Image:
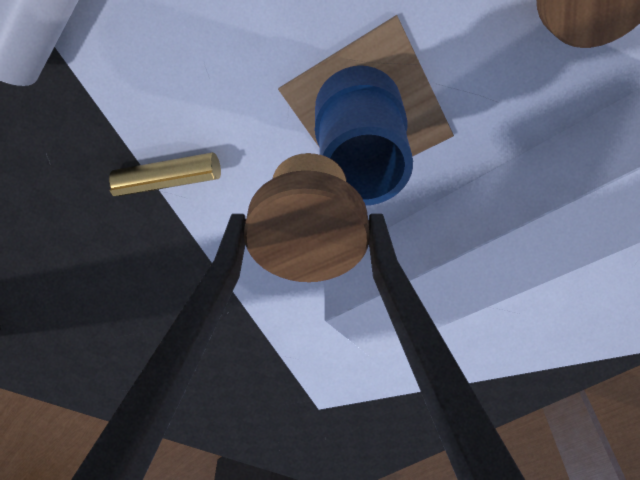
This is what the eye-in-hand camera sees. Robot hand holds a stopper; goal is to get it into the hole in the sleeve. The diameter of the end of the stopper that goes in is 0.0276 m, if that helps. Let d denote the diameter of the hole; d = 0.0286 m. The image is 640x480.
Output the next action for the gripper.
Shift the stopper 21 mm right and 2 mm away from the camera. Then push it straight in.
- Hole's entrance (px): (366, 168)
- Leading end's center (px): (309, 185)
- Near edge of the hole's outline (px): (366, 134)
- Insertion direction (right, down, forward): [0.00, -0.67, 0.74]
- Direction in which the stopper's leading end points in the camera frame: [0.01, -0.67, 0.74]
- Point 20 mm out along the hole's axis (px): (370, 201)
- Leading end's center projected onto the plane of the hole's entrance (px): (309, 168)
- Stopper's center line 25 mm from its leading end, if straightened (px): (307, 231)
